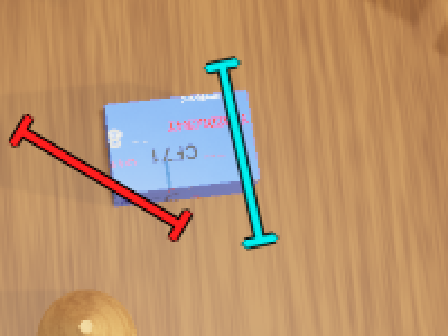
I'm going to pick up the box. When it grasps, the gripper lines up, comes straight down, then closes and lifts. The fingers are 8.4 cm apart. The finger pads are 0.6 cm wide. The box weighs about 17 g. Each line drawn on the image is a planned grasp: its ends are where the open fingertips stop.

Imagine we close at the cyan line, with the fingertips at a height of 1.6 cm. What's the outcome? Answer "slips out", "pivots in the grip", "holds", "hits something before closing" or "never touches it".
holds
